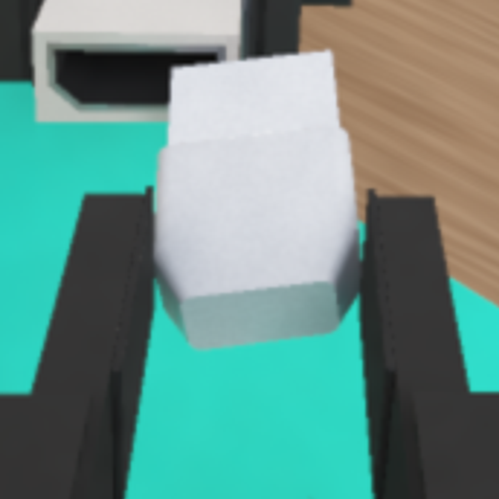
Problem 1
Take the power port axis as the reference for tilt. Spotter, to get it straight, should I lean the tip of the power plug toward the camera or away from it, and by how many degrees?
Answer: Away from the camera, 12°

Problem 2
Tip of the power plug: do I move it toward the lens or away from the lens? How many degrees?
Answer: Away from the lens, 12°

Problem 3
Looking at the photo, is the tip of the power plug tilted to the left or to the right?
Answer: To the left.

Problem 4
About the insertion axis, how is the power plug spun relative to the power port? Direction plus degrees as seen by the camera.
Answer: CCW 8°

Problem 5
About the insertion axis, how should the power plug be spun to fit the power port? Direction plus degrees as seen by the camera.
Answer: CW 8°

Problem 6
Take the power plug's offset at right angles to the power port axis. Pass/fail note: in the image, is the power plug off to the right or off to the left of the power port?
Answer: Off to the right

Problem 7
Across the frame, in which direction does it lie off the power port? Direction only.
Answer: right
